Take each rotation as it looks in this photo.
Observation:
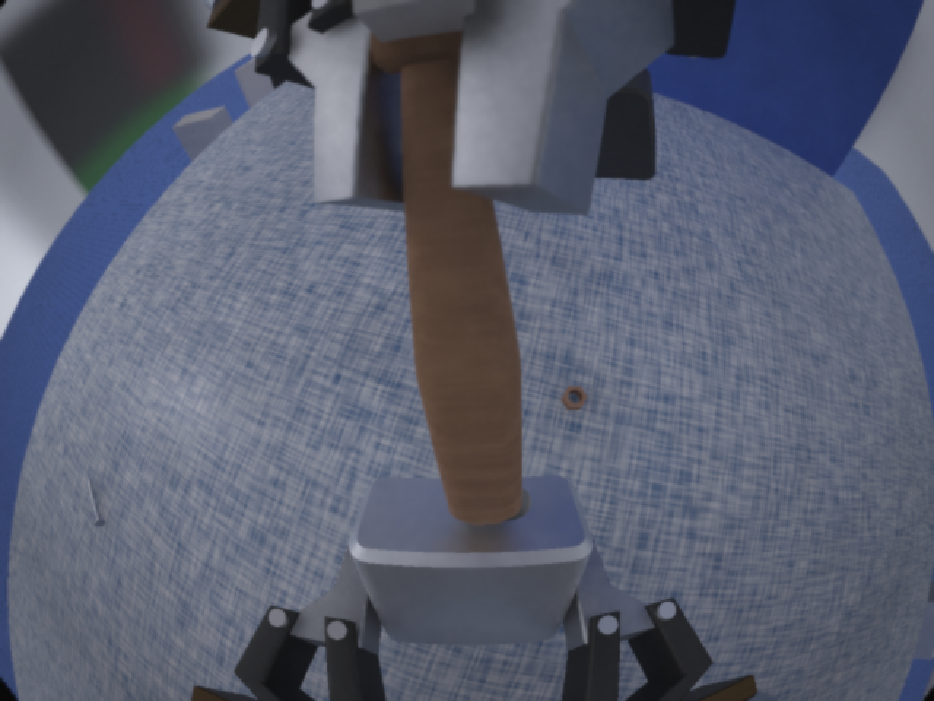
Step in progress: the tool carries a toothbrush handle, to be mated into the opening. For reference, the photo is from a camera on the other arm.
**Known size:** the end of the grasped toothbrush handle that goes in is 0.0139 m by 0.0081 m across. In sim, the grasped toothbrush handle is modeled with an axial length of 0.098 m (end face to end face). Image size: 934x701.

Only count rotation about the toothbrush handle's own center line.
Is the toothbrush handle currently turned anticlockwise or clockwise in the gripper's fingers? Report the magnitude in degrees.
Anticlockwise, 29°
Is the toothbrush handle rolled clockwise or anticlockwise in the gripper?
Anticlockwise
